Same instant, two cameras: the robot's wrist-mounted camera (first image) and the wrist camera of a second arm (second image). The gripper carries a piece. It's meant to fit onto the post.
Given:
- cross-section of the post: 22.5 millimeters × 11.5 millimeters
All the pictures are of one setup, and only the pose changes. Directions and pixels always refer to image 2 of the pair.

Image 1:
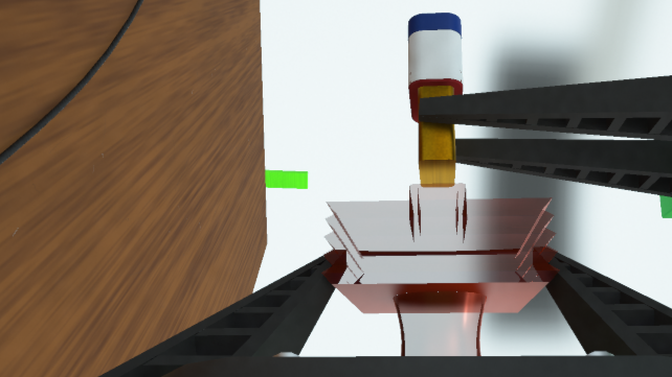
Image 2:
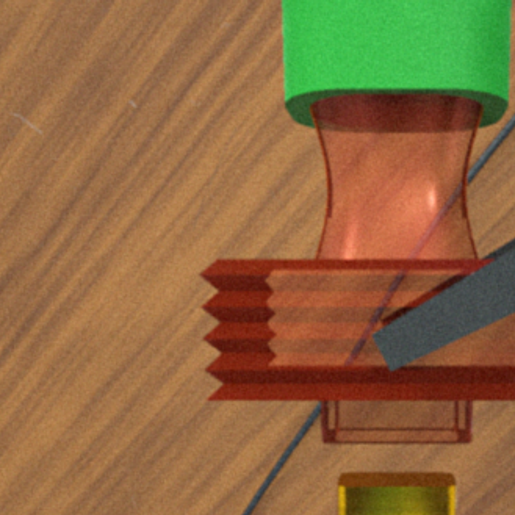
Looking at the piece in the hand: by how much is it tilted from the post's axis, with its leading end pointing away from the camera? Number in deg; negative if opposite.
0.0

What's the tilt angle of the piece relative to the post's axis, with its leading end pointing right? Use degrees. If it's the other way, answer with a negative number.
0.0

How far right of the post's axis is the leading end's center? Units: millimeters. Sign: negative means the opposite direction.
0.0

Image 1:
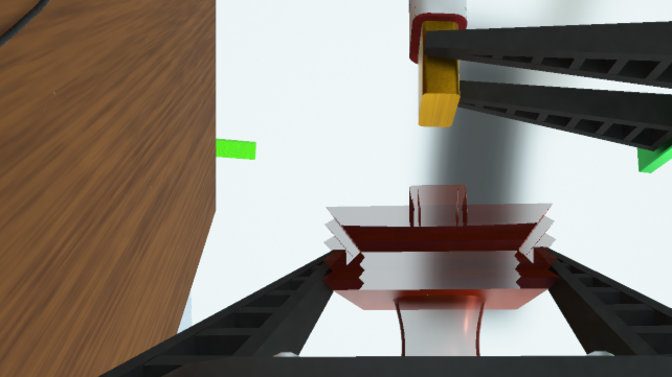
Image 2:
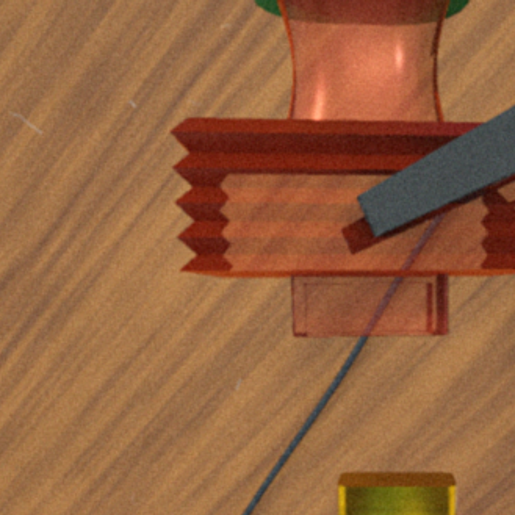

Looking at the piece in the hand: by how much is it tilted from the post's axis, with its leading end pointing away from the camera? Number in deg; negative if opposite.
0.2

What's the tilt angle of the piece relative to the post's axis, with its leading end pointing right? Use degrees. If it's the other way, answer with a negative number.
0.4

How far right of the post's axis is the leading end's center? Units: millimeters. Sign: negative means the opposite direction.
-5.3

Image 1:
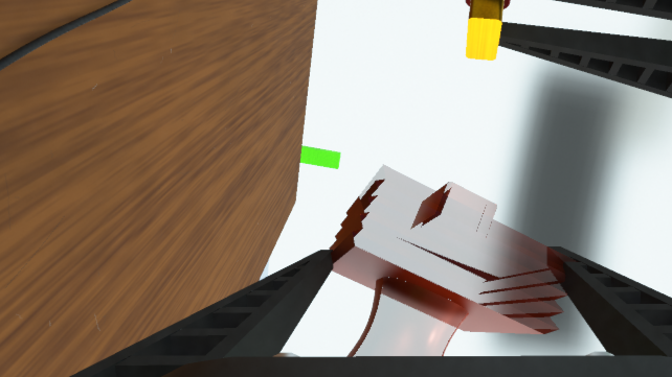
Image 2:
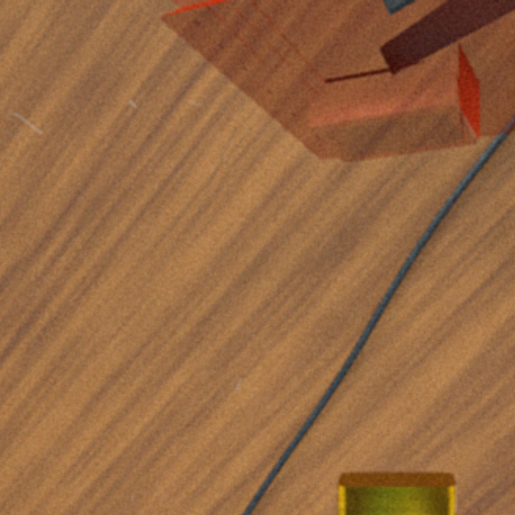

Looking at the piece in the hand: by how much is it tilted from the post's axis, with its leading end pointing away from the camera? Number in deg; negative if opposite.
-13.4

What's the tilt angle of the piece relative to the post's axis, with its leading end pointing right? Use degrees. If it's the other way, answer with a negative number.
-0.9

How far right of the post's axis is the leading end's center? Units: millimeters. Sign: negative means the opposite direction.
-0.4

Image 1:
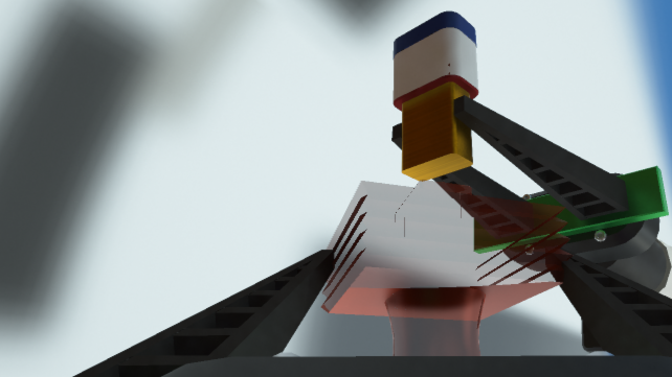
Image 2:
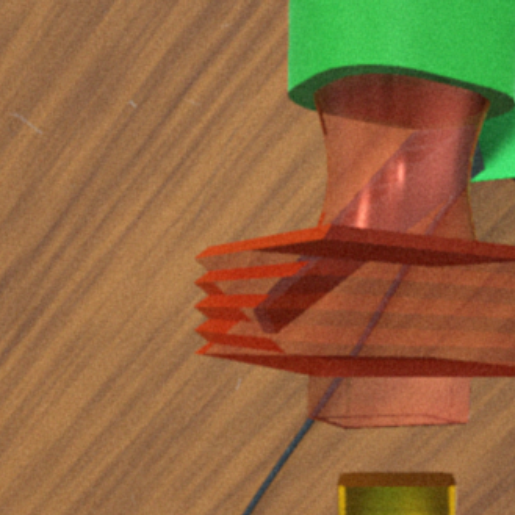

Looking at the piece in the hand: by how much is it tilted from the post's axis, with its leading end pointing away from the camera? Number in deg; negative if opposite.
-2.1

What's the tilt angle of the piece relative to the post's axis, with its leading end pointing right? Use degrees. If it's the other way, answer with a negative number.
-2.5

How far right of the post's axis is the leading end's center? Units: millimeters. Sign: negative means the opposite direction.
-1.6
